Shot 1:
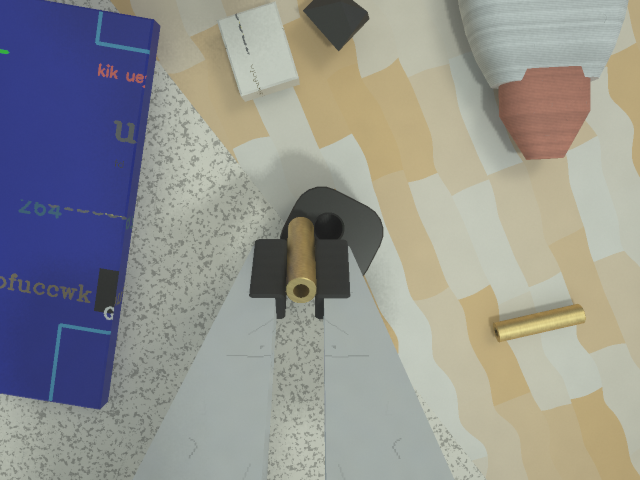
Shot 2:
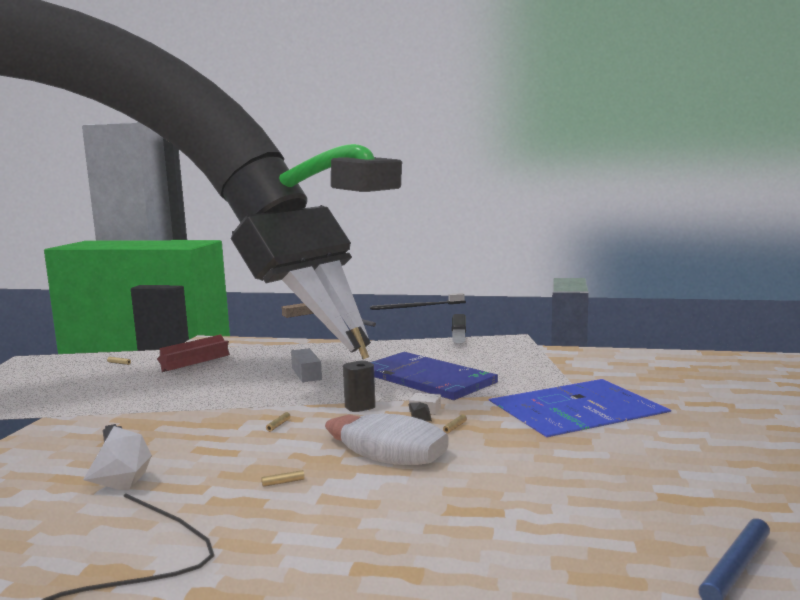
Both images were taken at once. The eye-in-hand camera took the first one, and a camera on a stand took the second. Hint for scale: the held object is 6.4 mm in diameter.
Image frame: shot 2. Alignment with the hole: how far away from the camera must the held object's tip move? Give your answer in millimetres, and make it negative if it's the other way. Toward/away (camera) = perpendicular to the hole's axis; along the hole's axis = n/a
-5.2

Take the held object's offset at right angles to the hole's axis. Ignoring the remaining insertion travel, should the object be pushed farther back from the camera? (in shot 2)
No.

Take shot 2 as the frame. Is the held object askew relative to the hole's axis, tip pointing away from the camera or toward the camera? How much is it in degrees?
toward, 14°

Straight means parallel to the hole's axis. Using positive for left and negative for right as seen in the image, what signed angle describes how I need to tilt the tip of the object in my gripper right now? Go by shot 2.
19°

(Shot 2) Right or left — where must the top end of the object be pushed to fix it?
It must be pushed to the right.
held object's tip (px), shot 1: (300, 228)
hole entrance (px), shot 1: (328, 228)
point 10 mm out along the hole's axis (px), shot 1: (329, 231)
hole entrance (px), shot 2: (360, 365)
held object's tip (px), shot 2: (366, 358)
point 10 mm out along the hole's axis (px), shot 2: (360, 353)
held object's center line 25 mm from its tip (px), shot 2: (355, 330)
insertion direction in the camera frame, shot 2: [0.03, 0.98, 0.21]
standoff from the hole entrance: 4.2 mm
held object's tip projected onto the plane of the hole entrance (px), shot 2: (366, 363)
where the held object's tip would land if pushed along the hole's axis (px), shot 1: (301, 227)

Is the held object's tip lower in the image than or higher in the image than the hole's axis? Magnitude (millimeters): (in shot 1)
higher, 0.3 mm
